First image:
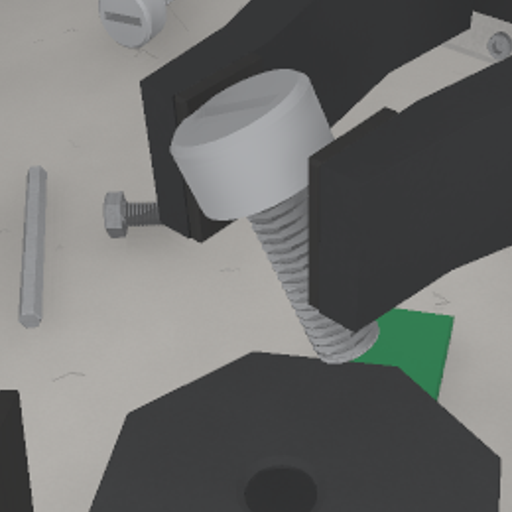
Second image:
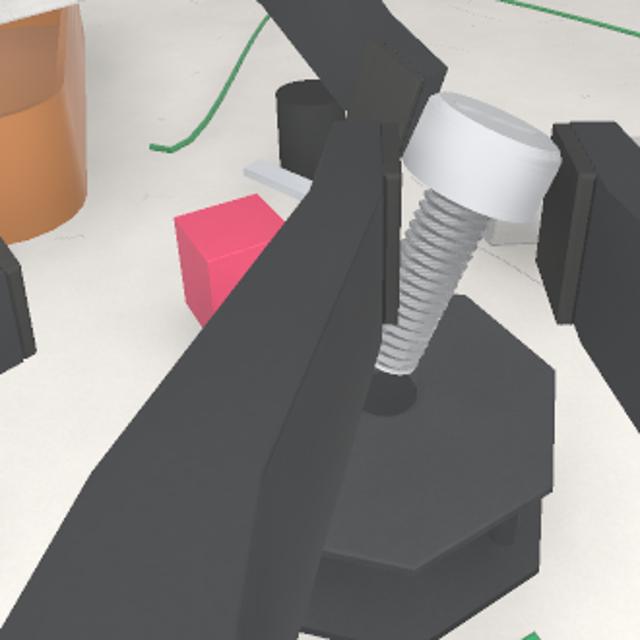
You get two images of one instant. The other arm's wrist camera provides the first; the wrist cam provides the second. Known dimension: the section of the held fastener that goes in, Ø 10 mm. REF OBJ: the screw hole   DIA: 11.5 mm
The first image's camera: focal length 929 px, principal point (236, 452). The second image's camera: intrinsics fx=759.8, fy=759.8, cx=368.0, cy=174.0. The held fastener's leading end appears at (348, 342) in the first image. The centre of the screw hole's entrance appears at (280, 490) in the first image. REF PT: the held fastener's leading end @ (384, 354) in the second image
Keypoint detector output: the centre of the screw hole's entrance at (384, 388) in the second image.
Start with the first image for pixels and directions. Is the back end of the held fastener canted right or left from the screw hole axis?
Left
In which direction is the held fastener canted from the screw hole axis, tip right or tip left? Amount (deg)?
Right, 23 degrees
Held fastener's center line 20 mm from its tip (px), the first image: (293, 228)
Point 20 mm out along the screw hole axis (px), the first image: (277, 402)
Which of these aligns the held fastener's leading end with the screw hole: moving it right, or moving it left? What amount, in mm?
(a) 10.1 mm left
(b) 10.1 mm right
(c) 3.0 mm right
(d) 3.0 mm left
a
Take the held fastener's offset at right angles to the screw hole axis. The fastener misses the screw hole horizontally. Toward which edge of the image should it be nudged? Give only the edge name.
left
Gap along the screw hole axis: 21.0 mm
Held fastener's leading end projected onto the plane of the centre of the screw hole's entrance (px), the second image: (383, 456)
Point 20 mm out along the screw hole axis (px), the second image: (385, 296)
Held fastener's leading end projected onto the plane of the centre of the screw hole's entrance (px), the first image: (344, 437)
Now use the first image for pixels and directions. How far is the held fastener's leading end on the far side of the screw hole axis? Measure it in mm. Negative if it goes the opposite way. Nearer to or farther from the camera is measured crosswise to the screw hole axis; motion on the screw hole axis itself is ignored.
+10.9
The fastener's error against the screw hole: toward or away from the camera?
Away
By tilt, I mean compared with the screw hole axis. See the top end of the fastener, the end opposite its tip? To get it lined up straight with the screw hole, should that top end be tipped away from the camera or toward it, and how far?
Toward the camera, 9 degrees.
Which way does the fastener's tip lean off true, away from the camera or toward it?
Toward
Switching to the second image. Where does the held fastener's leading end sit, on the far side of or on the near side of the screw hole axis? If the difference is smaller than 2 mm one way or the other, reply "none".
Near side
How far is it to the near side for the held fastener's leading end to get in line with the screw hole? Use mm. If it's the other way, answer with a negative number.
-14.8
